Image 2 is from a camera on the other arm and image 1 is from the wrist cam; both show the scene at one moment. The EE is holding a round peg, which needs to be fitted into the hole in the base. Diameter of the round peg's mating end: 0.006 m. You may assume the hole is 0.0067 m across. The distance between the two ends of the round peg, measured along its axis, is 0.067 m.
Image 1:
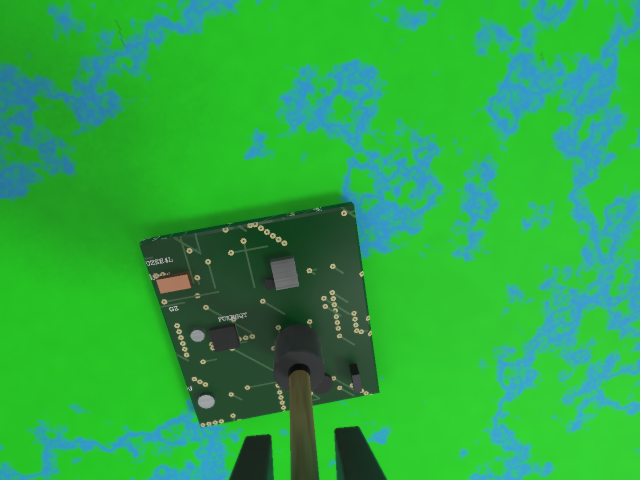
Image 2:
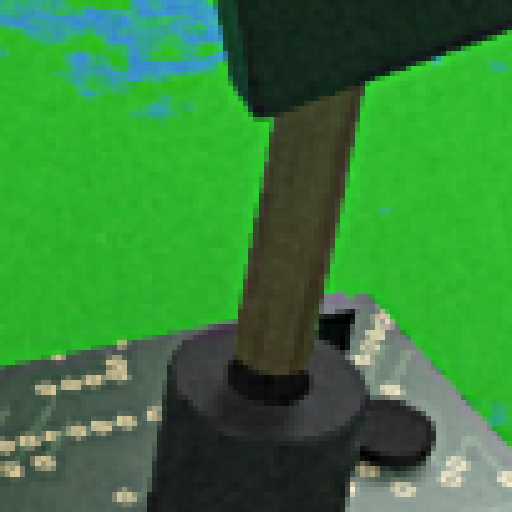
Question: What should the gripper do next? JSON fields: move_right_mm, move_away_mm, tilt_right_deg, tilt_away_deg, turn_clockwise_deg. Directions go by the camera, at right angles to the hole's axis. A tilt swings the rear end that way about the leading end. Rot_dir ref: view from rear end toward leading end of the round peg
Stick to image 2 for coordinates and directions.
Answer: {"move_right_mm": 0.1, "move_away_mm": 0.0, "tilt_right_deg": 0, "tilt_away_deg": 0, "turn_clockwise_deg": 0}
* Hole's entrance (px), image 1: [299, 372]
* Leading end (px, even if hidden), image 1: [299, 377]
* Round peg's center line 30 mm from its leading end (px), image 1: [304, 467]
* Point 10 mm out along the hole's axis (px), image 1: [300, 396]
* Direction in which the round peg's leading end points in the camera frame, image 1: [-0.09, -0.31, 0.95]
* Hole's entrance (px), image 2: [268, 378]
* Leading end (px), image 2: [271, 357]
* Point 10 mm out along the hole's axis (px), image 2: [287, 274]
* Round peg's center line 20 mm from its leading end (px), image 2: [311, 141]
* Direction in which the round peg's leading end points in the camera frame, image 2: [0.01, 0.81, 0.59]
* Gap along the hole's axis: 2.1 mm
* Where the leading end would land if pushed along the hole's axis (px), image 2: [267, 378]
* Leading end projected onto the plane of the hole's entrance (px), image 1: [299, 372]

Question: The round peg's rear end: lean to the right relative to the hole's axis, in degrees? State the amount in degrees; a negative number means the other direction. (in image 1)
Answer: 0
